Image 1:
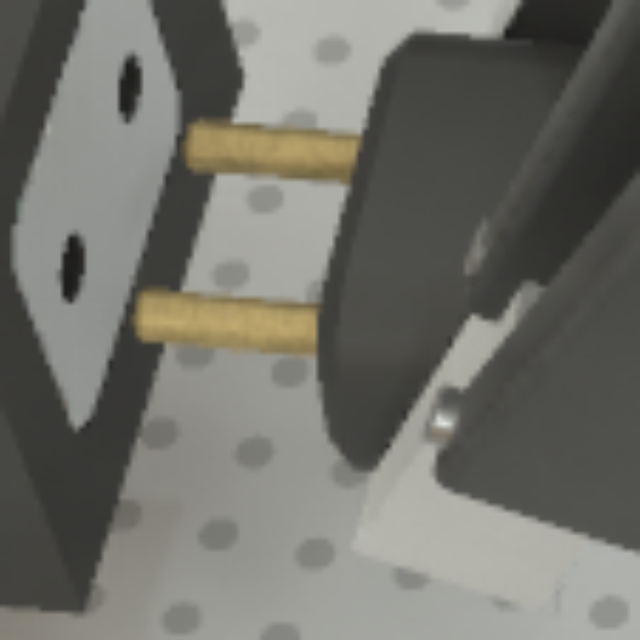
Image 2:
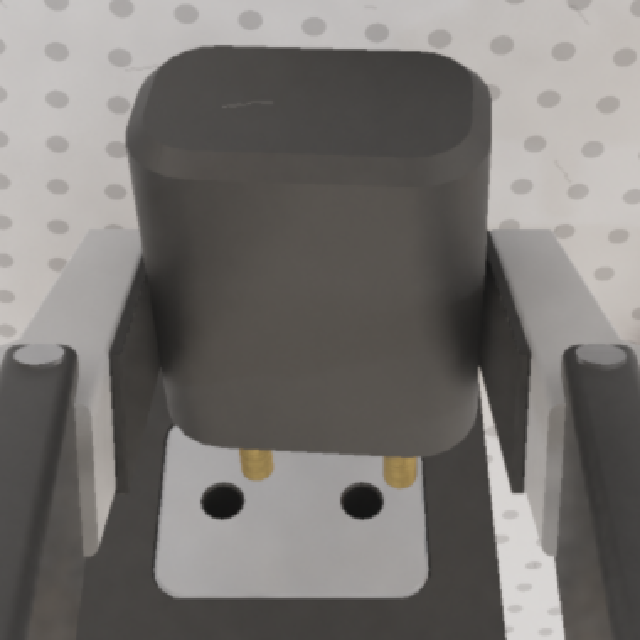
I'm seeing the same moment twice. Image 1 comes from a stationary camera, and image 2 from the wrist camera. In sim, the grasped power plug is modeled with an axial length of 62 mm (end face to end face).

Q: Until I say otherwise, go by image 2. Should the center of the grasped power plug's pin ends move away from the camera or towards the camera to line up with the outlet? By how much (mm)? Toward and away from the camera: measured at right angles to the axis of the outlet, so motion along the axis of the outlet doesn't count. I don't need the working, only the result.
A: 0 mm
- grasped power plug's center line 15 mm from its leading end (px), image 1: (346, 244)
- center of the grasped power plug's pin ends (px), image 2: (328, 473)
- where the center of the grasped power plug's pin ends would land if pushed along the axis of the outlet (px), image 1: (86, 221)
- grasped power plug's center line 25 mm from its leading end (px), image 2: (321, 344)
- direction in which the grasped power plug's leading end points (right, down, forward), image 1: [-1.00, -0.09, 0.00]
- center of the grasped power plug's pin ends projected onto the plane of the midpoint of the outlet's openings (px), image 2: (328, 502)
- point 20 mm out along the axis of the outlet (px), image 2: (290, 411)
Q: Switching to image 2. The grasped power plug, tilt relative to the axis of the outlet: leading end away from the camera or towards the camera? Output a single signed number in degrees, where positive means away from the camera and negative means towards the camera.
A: -3.3
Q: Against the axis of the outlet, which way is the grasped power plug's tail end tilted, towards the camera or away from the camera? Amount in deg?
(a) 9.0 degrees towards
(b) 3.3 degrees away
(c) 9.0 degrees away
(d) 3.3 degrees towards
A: b
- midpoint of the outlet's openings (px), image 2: (292, 500)
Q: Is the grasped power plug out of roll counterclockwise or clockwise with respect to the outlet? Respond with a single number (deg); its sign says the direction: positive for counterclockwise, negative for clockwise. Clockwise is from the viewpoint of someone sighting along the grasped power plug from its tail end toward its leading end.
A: -5.4
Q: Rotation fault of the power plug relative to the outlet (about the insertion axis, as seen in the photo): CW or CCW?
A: CW
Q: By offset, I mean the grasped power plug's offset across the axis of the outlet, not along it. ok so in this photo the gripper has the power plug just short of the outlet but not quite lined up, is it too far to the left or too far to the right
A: too far to the right
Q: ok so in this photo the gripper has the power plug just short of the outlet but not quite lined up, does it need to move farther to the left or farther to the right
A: farther to the left
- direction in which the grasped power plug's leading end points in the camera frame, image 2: [0.04, 0.77, 0.64]
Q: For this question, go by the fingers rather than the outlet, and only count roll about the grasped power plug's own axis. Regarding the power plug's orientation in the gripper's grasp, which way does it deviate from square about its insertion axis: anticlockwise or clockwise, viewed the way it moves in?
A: Clockwise
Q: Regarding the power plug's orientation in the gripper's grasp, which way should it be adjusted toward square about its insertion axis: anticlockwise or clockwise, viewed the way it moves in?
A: Anticlockwise
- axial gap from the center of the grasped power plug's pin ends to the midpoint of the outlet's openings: 7 mm
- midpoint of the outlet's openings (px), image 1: (101, 176)
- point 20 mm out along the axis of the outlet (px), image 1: (337, 196)
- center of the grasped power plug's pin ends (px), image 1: (164, 228)
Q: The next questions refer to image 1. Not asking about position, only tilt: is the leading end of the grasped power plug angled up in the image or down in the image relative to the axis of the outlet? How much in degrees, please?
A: 0.2 degrees up
